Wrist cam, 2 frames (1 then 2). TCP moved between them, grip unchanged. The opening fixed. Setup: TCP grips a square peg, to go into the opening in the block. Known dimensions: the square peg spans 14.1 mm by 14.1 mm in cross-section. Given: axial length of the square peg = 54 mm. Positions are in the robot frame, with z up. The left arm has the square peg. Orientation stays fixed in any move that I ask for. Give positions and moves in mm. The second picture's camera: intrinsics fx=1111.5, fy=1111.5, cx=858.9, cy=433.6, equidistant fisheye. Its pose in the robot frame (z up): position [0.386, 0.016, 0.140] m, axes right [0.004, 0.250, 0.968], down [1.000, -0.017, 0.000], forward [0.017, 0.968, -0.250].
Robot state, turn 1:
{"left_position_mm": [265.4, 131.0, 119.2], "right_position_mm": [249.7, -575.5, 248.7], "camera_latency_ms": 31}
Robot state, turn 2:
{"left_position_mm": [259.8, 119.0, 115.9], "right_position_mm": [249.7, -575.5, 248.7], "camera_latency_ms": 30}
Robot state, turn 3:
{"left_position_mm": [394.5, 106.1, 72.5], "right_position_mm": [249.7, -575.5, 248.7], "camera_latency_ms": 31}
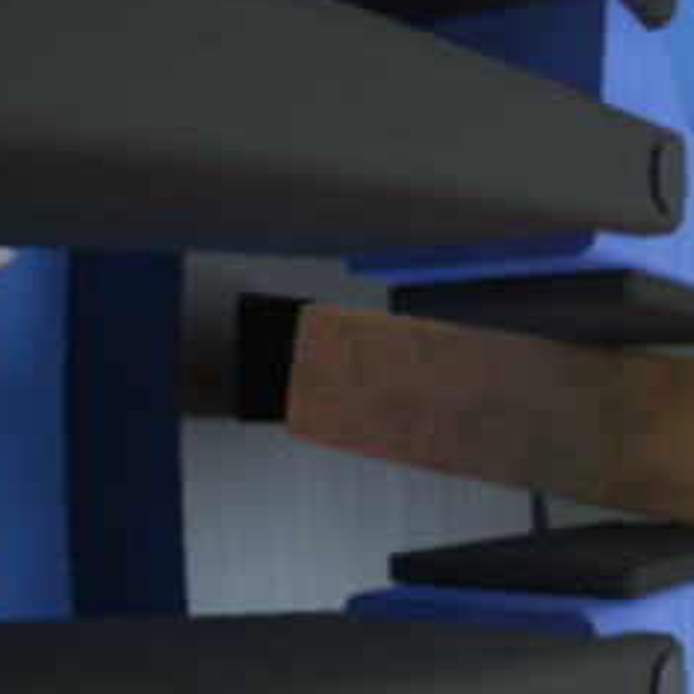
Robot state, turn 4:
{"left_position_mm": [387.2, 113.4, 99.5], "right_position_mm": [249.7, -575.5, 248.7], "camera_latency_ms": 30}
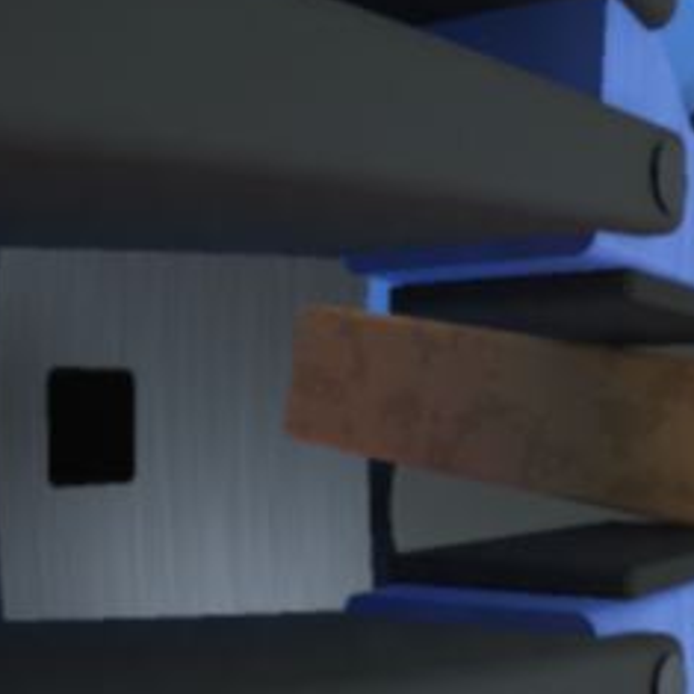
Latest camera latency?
30 ms
